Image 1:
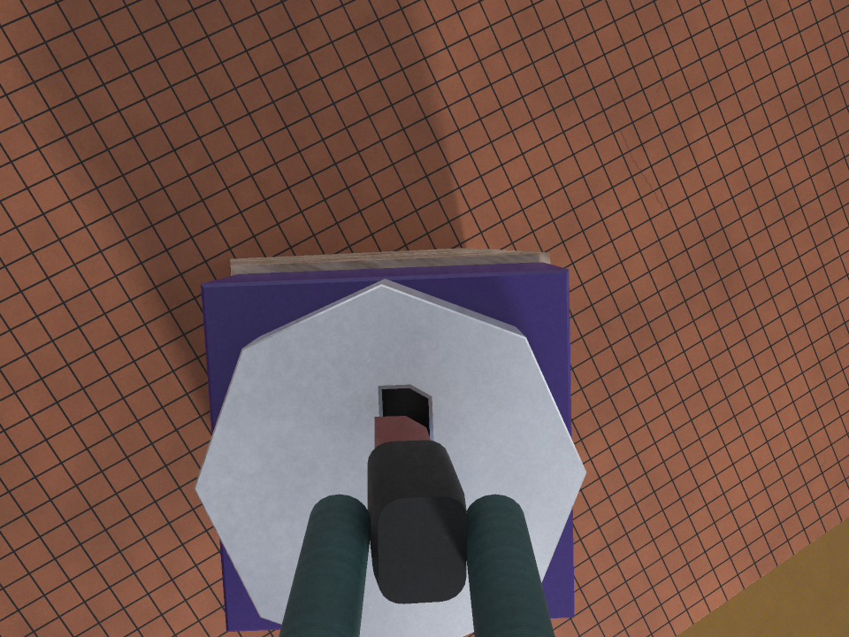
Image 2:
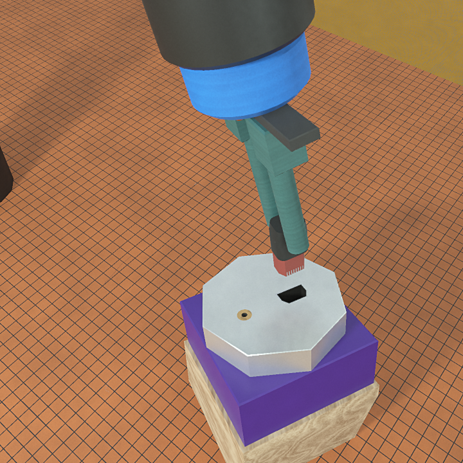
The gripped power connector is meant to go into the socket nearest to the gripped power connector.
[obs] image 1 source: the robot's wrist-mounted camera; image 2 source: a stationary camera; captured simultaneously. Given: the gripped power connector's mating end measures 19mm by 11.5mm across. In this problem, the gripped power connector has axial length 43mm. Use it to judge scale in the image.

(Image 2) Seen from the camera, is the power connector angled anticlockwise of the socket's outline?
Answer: No
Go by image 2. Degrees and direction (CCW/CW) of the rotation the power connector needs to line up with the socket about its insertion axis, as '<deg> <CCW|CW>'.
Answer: 2.4 CCW
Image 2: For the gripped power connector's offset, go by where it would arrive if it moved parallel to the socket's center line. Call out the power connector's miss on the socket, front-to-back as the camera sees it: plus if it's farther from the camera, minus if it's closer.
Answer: +0.7 mm
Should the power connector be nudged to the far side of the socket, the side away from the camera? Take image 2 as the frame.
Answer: No
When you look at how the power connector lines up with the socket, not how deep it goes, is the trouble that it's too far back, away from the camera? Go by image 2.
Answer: Yes
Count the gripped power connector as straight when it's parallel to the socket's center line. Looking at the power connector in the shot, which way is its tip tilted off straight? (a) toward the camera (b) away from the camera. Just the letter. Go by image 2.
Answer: b
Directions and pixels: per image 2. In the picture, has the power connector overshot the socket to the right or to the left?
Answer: It has overshot to the left.
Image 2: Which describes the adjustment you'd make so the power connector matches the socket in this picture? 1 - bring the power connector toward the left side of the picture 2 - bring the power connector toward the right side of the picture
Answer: 2
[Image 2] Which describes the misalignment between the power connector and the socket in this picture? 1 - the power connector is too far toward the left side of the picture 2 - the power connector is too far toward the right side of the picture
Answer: 1
